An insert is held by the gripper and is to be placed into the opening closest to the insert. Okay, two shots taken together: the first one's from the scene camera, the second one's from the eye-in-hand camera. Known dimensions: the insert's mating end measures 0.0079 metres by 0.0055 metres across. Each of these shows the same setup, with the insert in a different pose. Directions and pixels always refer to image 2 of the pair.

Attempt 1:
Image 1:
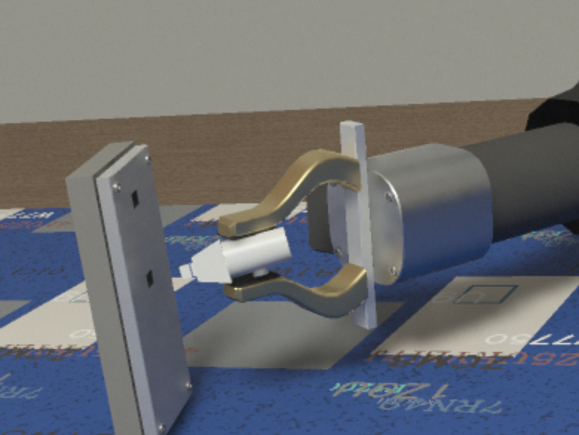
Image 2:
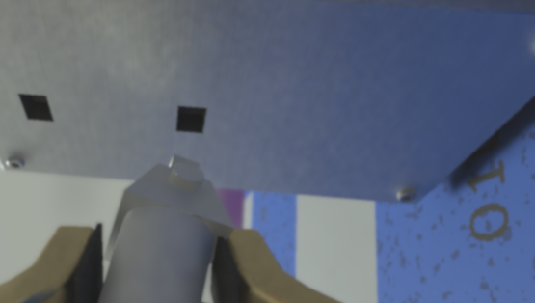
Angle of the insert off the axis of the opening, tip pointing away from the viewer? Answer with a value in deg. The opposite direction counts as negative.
+13
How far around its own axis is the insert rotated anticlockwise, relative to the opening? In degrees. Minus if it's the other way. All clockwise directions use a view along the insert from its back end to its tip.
-13
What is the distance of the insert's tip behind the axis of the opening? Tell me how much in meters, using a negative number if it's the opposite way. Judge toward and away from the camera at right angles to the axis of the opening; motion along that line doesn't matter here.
-0.0001
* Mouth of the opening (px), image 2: [191, 120]
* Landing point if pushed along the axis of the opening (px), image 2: [185, 119]

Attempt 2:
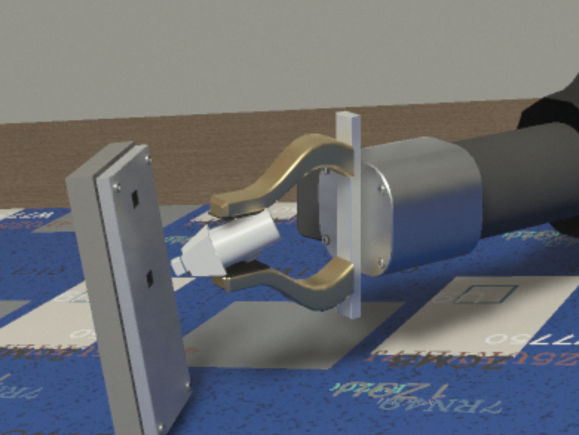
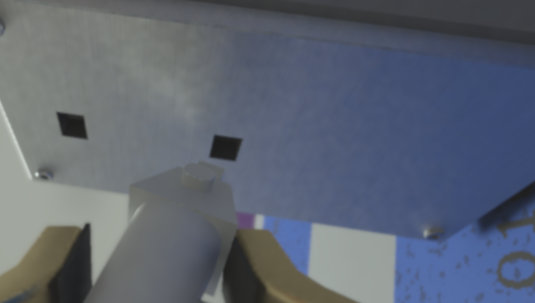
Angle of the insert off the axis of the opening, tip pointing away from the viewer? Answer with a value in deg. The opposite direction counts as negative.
+16
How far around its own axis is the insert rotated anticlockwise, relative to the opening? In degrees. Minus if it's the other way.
+1
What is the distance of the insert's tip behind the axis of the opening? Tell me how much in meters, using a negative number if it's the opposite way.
-0.0030
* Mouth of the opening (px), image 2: [225, 148]
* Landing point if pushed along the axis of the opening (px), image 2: [213, 139]
